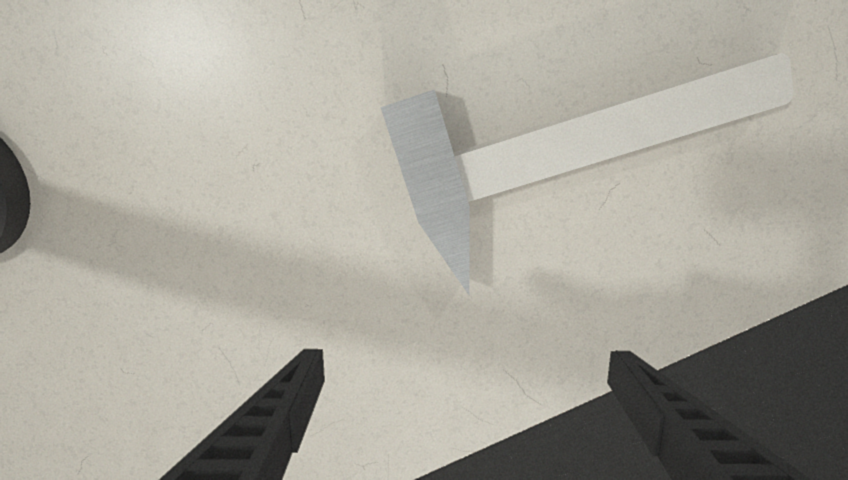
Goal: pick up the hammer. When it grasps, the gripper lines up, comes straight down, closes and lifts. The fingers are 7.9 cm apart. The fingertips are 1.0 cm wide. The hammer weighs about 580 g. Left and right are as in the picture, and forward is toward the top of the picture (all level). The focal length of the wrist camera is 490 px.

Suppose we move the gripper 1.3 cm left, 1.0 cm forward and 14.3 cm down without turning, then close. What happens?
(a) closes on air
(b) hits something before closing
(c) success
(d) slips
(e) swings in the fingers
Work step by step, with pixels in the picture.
Open fingertips: (353, 216) and (496, 216)
Their height above the table: 1.4 cm
Way in: clear.
The fingers overlap it by 1.4 cm from their tips.
Width at the pads: 2.7 cm
Once gripped, the pads press on it about 10° from head-on.
Weight: about 580 g
Center of mass: (450, 174), 2.3 cm horizontally from the middle of where it's gripped
The pads can hold that.
Answer: c
